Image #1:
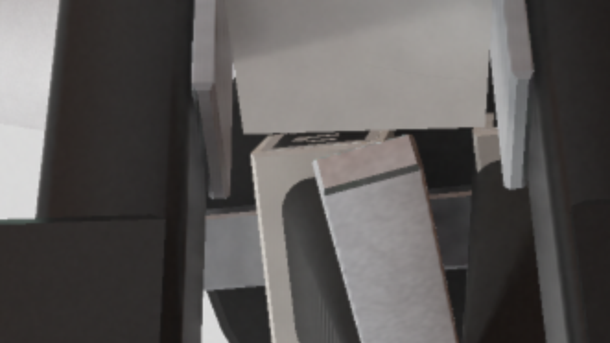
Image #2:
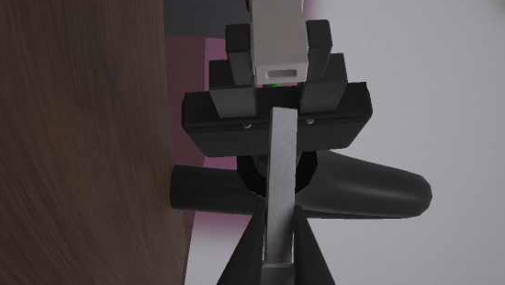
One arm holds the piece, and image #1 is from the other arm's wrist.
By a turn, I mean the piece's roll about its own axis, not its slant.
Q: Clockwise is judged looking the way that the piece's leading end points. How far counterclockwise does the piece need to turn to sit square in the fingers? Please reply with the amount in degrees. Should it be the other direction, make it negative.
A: 11.8
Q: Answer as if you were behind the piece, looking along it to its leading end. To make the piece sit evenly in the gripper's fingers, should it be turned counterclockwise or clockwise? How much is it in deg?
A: Counterclockwise, 11.8°
